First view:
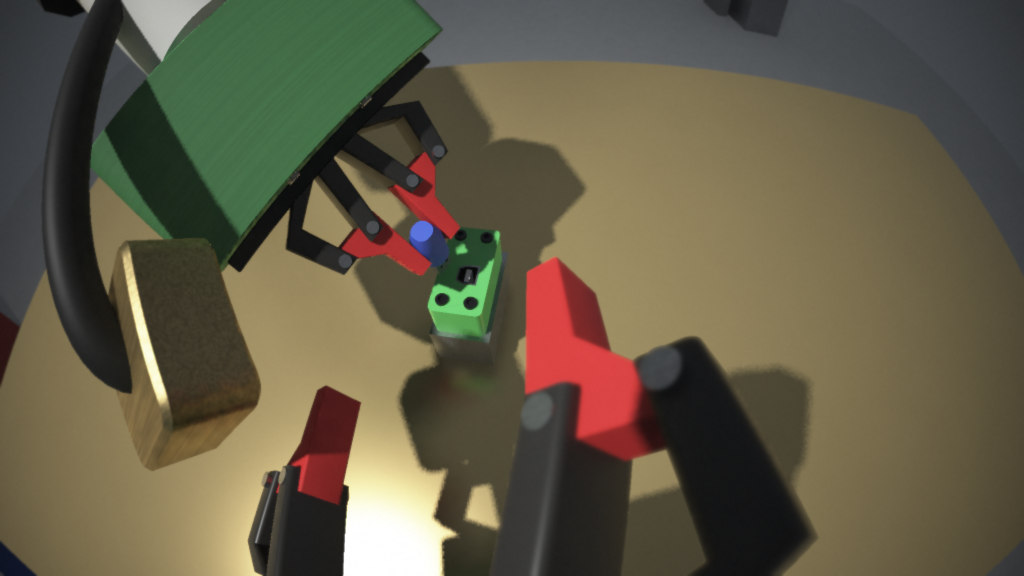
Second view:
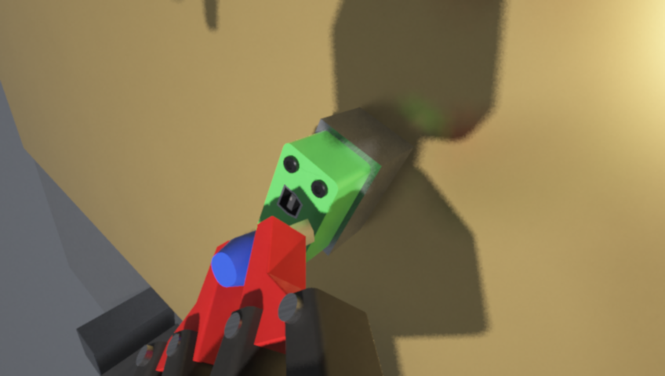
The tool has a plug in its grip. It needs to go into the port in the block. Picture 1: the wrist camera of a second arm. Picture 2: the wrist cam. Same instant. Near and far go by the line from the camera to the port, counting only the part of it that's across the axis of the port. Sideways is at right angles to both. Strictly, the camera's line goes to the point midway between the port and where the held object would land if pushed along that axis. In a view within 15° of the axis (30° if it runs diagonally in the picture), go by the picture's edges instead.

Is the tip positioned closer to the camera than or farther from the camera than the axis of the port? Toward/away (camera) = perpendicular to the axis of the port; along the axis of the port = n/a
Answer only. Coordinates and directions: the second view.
closer
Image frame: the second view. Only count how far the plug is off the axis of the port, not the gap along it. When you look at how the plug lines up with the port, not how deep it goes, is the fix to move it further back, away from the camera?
Yes
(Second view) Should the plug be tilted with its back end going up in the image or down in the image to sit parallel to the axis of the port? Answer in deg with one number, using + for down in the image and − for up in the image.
7
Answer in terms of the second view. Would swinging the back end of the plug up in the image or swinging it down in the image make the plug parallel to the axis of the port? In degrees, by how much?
7° down
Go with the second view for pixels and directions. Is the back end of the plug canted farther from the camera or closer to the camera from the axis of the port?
closer
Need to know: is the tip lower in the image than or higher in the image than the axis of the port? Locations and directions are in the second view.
lower
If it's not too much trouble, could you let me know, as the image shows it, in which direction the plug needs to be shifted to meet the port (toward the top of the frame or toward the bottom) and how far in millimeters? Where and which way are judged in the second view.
Toward the top of the frame, 11.0 mm
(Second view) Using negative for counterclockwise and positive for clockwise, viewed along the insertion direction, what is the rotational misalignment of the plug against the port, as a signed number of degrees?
+26°
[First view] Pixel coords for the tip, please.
[440, 264]
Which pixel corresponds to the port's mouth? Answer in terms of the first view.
[467, 274]
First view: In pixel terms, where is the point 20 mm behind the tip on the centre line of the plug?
[429, 245]
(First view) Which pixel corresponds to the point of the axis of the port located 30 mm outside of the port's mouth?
[458, 230]
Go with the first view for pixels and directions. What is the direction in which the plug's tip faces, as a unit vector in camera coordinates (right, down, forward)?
[0.05, 0.31, 0.95]
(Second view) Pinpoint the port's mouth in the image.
[289, 203]
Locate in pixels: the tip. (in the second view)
[303, 233]
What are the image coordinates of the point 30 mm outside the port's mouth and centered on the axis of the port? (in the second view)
[214, 243]
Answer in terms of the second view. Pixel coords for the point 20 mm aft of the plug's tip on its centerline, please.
[260, 253]
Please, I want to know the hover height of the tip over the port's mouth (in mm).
5.0
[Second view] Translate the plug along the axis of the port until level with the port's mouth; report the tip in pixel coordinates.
[313, 226]
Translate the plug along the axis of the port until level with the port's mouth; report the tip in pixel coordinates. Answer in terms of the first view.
[442, 270]
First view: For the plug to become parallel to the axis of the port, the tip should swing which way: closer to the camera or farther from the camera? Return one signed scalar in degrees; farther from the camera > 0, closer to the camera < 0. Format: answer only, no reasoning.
-13
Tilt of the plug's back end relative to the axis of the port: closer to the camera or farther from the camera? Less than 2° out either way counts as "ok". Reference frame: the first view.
closer
